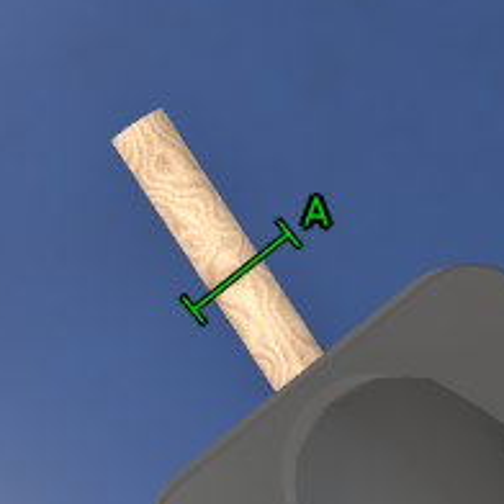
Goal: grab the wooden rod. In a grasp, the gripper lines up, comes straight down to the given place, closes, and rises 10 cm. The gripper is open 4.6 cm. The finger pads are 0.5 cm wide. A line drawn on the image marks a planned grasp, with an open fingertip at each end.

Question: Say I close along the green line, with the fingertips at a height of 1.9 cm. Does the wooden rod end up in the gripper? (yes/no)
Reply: no
